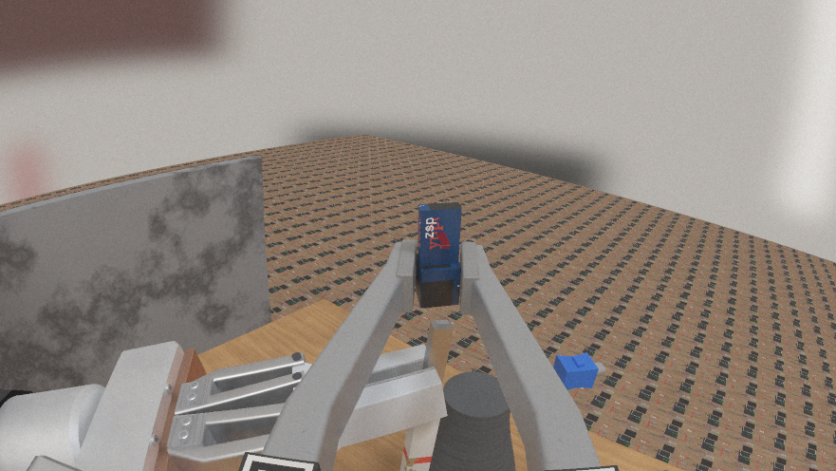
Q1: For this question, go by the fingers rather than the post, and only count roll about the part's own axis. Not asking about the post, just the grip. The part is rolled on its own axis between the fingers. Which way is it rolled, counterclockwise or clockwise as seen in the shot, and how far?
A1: Counterclockwise, 13°
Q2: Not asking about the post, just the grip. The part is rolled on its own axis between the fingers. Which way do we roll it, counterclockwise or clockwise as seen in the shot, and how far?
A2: Clockwise, 13°
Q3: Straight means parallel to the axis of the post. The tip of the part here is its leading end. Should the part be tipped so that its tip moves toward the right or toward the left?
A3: Its tip should move toward the left.
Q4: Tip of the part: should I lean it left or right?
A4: Left.
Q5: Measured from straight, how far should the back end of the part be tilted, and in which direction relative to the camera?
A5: 9°, away from the camera
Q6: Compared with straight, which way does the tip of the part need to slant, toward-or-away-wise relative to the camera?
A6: Toward the camera
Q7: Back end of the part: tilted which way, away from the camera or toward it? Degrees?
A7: Toward the camera, 9°
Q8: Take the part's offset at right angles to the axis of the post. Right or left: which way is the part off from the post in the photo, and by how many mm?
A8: Left, 4.0 mm
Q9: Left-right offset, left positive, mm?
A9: 4.0 mm
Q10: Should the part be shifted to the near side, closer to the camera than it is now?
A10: No
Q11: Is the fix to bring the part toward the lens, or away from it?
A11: Away from the lens, 1.9 mm.
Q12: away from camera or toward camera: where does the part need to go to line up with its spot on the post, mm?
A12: away from camera, 1.9 mm
